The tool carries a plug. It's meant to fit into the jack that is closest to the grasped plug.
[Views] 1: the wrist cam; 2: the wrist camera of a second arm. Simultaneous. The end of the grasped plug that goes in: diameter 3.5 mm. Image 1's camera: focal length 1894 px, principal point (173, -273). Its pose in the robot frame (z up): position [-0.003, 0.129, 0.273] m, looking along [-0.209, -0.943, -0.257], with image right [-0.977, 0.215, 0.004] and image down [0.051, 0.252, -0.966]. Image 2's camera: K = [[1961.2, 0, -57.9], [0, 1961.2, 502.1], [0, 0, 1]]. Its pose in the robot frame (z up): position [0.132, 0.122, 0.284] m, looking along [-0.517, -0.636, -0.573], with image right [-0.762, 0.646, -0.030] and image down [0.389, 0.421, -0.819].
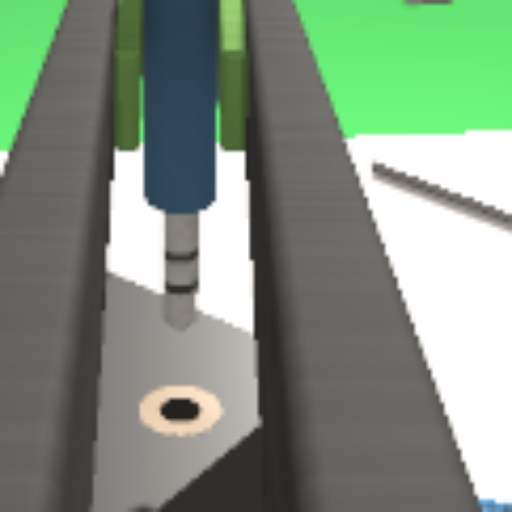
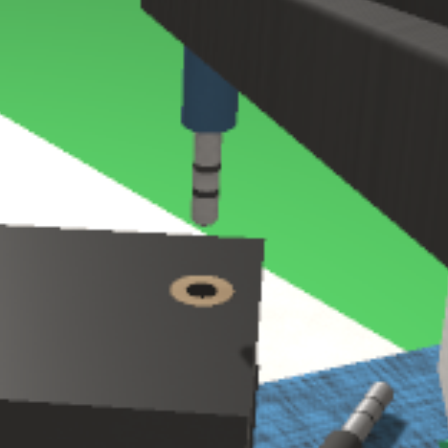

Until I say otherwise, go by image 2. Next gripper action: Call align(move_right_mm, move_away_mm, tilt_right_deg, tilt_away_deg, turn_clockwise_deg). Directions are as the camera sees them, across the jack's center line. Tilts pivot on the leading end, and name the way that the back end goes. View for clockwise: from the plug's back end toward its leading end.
align(0.1, -0.1, 0, 0, 0)

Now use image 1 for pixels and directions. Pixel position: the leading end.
(180, 322)

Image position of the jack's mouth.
(180, 410)

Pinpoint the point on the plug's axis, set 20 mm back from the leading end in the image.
(180, 141)

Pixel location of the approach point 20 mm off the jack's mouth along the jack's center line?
(181, 234)

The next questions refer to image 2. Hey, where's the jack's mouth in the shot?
(201, 290)

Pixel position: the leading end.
(204, 222)

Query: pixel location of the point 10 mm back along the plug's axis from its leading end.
(207, 151)

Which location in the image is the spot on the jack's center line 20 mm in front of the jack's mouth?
(209, 152)

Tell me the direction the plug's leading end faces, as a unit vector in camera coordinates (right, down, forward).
[0.03, 0.82, 0.57]

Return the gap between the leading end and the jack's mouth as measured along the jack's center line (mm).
10.1 mm

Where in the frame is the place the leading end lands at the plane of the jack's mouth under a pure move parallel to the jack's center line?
(200, 290)

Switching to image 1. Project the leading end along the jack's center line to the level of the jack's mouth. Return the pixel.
(179, 409)
